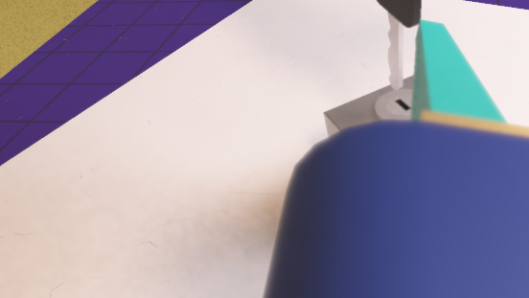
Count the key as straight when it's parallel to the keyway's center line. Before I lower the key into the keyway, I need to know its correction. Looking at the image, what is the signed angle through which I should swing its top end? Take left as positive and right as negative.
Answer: 3.9°
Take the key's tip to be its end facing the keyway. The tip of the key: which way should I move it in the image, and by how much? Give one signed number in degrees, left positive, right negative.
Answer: -3.9°
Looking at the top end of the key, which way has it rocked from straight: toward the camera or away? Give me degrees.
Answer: Toward the camera, 6.3°
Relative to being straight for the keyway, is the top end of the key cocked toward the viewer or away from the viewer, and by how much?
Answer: Toward the viewer, 6.3°
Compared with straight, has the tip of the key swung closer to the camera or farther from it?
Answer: farther
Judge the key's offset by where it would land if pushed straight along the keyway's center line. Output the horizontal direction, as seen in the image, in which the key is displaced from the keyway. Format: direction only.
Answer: left
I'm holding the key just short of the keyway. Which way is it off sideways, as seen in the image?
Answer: Left.
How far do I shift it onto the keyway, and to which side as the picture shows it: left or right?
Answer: 2 mm to the right
